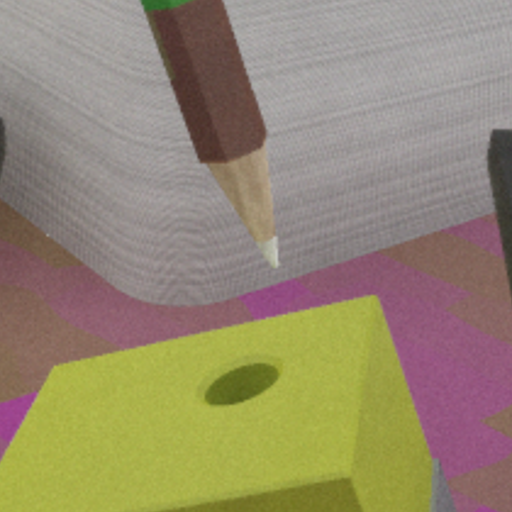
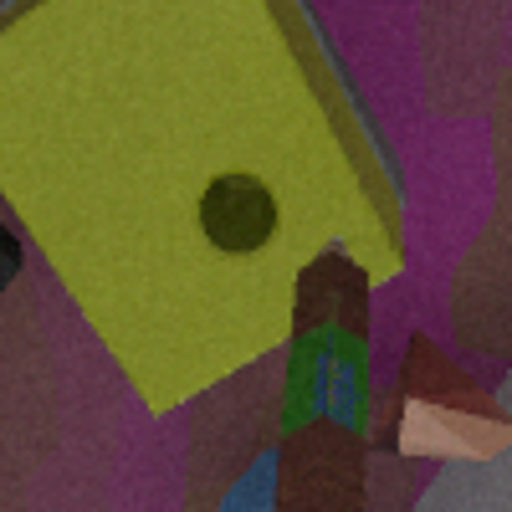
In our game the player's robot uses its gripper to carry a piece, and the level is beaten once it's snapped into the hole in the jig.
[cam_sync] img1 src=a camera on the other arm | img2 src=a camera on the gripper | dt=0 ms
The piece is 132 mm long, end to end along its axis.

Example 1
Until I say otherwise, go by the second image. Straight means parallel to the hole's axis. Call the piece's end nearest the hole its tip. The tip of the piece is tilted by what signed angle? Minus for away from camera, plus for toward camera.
+2°

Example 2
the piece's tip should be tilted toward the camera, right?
no

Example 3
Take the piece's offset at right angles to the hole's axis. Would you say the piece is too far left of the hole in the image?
No

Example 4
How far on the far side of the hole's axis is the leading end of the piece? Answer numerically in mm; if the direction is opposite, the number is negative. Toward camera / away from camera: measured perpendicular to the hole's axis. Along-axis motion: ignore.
-1.9

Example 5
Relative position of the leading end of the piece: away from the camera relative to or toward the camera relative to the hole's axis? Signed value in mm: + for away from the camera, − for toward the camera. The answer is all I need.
-1.9

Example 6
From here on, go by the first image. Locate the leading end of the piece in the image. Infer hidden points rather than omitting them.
(275, 265)

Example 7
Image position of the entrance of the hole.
(239, 379)

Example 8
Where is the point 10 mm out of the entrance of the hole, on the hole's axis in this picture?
(214, 316)

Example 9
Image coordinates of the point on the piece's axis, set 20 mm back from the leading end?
(230, 137)

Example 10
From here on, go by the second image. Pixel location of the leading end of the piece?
(335, 238)

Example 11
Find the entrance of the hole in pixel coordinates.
(237, 216)

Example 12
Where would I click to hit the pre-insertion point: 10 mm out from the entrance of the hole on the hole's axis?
(233, 240)

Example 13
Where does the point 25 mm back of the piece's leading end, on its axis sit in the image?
(331, 313)

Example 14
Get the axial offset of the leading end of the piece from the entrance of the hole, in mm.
9.8

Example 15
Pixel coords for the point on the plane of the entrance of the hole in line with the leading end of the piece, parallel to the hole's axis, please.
(335, 214)

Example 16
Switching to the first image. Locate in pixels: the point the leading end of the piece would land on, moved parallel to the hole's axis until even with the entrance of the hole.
(297, 325)

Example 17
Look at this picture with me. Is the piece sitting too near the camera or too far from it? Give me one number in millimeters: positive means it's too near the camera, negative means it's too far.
-9.1 mm

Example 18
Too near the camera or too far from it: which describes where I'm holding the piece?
Too far from it.

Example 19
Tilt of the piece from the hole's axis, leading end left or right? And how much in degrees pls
1 degree left
